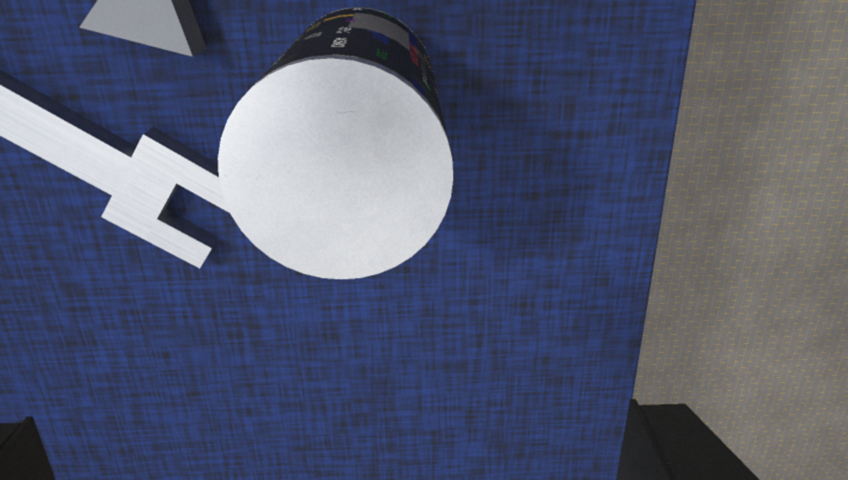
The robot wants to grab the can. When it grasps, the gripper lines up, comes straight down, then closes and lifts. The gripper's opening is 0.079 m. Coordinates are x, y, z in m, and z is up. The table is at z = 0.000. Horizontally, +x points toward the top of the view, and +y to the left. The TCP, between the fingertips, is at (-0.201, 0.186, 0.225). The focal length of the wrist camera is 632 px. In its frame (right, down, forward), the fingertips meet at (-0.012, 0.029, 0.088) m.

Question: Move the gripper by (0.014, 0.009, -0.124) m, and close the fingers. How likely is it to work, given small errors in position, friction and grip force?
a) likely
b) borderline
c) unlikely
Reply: a

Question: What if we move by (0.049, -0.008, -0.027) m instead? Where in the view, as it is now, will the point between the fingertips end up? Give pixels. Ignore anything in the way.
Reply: (392, 55)

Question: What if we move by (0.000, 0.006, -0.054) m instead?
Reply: (333, 266)
